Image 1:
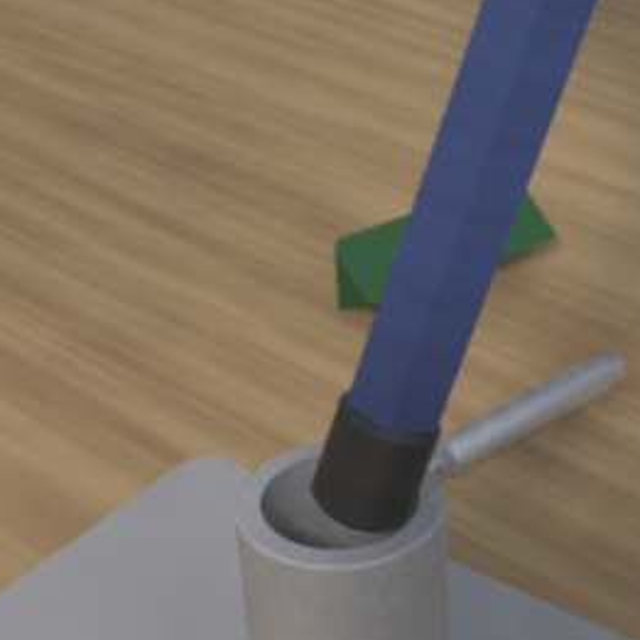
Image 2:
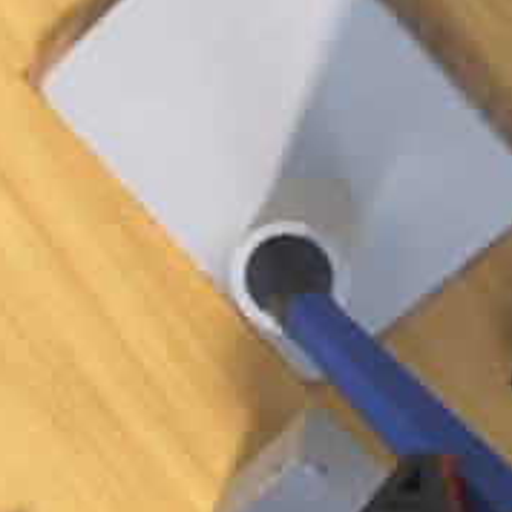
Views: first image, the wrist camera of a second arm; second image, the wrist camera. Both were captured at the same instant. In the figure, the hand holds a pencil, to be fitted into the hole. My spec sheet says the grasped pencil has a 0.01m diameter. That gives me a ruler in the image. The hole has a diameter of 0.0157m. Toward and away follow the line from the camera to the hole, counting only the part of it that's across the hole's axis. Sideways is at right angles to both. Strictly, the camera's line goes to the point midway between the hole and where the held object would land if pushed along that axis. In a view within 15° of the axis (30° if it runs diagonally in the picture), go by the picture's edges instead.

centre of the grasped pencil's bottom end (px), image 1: (357, 508)
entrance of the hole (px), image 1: (340, 499)
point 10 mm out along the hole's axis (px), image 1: (334, 415)
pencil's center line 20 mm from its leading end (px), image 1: (421, 328)
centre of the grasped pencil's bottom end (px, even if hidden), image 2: (294, 300)
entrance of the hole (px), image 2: (288, 277)
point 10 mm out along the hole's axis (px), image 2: (281, 294)
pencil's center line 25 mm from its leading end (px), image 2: (332, 340)
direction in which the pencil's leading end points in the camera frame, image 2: [-0.25, -0.22, 0.94]
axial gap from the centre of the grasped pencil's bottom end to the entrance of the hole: 2 mm
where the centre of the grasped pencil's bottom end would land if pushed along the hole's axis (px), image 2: (295, 297)
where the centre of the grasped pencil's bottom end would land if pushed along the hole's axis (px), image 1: (358, 520)
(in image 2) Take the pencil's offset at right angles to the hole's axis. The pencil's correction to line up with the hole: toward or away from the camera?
Toward
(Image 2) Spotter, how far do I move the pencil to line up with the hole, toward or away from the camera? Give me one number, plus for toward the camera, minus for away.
+3 mm
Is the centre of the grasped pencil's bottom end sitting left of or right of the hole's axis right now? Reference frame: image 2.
right
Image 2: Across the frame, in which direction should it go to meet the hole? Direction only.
left
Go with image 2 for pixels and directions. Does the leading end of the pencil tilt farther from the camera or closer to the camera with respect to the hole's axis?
farther
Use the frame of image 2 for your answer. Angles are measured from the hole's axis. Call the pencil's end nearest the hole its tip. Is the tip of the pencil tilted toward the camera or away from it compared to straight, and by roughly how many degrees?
Away from the camera, 10°
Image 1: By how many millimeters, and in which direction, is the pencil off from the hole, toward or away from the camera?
4 mm toward the camera
